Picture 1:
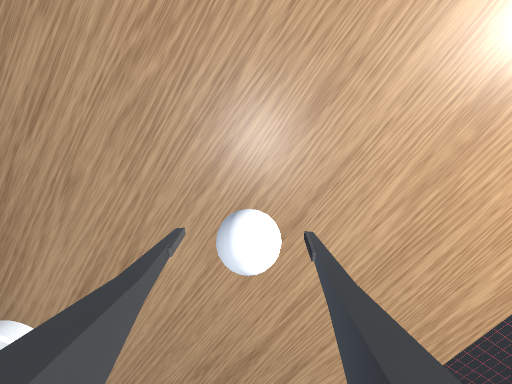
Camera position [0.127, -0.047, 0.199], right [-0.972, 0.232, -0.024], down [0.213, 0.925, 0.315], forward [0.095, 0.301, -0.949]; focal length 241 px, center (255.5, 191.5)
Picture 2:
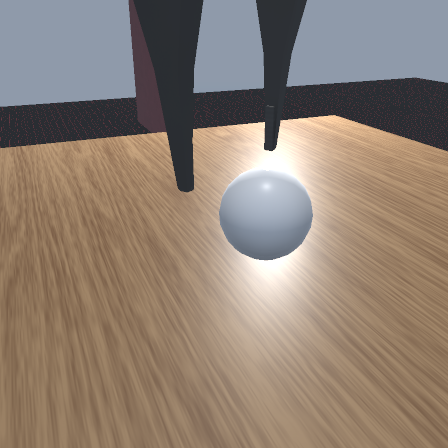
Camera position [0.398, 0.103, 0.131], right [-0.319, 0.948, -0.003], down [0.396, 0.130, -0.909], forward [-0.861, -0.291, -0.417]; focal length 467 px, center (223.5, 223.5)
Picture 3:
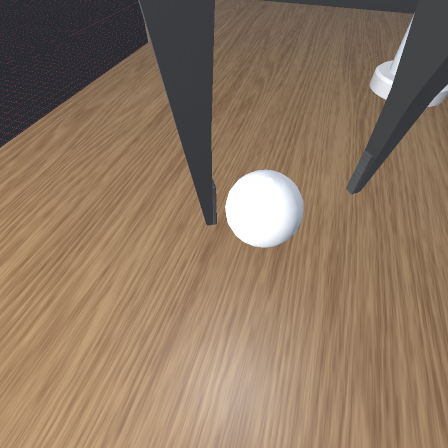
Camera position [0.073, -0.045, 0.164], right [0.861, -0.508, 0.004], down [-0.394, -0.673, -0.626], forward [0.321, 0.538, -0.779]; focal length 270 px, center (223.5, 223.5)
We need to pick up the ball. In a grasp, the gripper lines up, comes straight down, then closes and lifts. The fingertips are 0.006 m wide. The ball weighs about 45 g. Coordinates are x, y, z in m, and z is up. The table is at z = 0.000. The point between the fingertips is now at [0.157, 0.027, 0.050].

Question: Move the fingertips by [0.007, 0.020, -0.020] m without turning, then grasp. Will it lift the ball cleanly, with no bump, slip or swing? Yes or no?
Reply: Yes

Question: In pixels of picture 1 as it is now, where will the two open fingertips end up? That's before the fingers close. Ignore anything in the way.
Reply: [192, 242] and [295, 245]

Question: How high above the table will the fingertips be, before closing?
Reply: 0.031 m

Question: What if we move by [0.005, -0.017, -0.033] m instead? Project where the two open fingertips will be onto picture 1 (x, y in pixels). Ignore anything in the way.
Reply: [184, 194] and [286, 196]
